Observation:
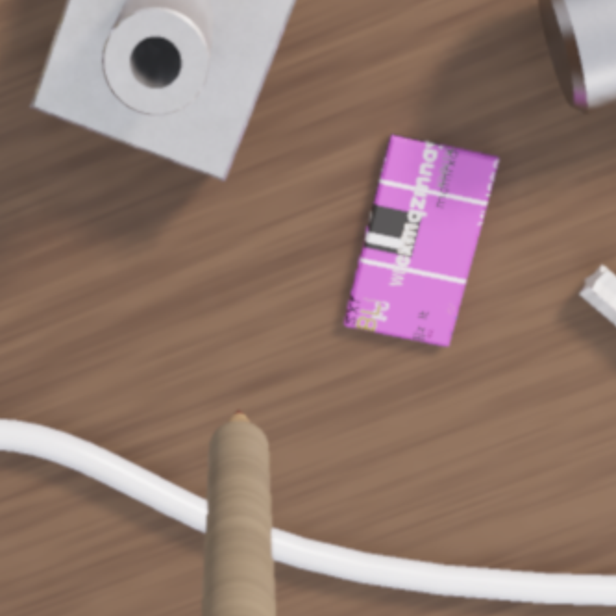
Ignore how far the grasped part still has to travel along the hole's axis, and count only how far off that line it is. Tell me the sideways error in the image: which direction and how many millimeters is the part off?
Right, 13.5 mm
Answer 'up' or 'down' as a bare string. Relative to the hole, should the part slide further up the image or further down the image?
up
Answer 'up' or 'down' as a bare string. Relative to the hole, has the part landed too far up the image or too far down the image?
down
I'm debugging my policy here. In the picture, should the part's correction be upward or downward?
Upward
